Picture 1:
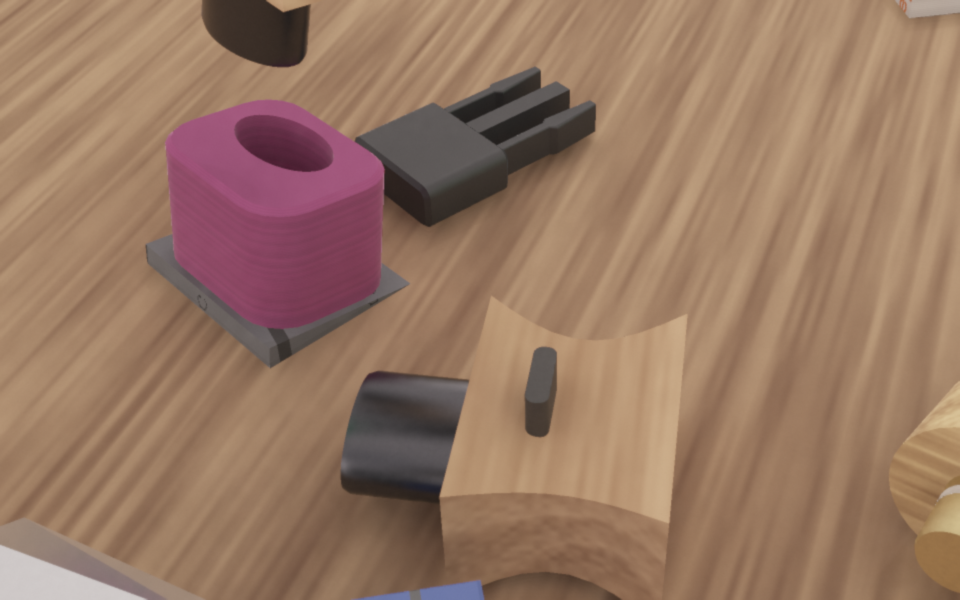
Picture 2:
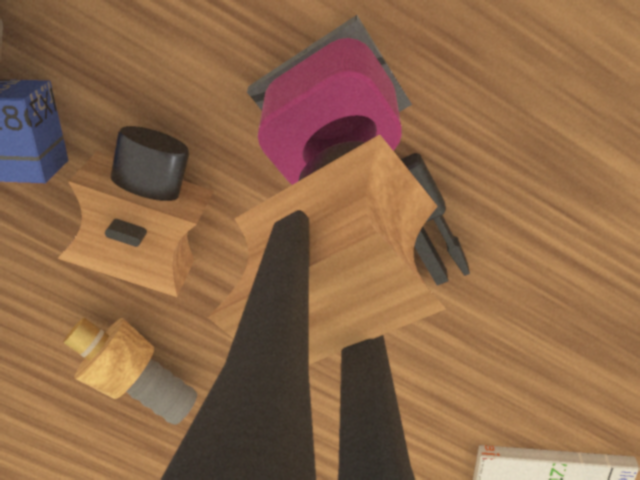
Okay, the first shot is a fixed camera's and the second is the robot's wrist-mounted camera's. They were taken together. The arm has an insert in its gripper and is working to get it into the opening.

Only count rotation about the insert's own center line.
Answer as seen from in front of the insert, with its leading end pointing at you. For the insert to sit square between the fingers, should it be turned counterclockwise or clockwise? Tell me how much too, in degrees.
Counterclockwise, 3°
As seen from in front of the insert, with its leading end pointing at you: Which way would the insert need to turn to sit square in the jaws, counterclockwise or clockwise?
Counterclockwise
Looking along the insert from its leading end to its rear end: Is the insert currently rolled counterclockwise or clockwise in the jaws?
Clockwise
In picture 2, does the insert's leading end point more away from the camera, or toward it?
Away
